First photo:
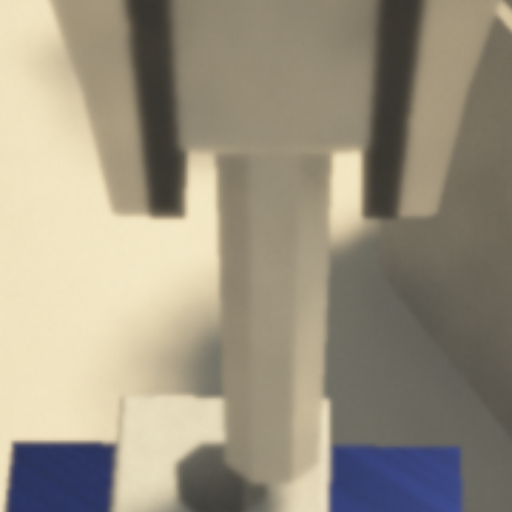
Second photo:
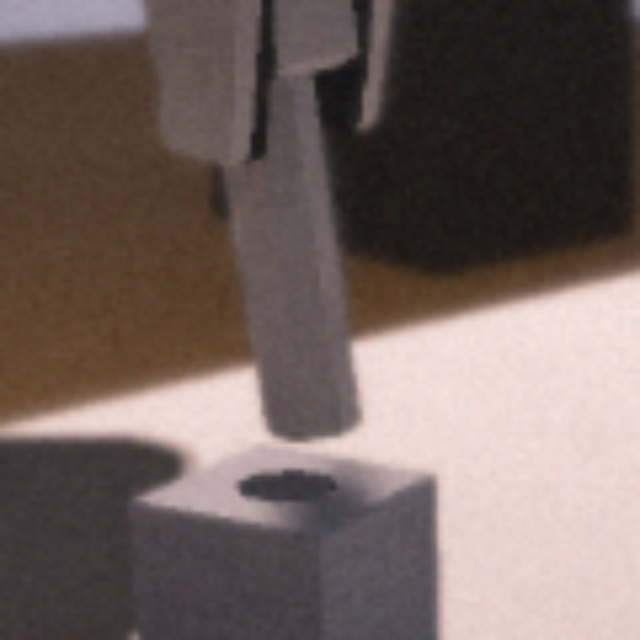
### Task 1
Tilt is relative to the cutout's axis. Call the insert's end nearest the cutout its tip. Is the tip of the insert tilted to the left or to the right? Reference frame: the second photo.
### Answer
The tip is tilted to the right.

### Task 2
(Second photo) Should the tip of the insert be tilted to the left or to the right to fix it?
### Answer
The tip should be tilted to the left.

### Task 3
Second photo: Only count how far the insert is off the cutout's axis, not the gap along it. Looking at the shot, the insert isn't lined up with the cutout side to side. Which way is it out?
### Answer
Right

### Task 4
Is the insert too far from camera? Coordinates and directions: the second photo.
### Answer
Yes

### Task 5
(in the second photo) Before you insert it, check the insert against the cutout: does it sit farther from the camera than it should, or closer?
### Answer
Farther

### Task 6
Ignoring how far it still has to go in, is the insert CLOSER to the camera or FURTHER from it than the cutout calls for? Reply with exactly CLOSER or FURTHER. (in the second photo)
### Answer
FURTHER

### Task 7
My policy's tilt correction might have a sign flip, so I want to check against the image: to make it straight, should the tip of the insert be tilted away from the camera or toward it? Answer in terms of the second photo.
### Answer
The tip should be tilted away from the camera.

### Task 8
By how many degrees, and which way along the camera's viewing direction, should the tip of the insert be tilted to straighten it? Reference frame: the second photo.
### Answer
4° away from the camera
